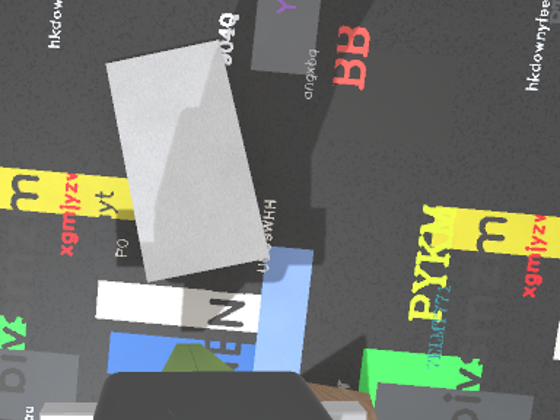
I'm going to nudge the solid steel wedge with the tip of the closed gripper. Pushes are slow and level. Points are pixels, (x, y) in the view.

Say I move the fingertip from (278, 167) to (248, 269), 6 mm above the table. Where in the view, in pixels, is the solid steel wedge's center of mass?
(189, 184)

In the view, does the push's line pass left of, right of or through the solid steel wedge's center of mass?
Right of it

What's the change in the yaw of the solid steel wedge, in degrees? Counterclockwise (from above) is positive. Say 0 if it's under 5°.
-14
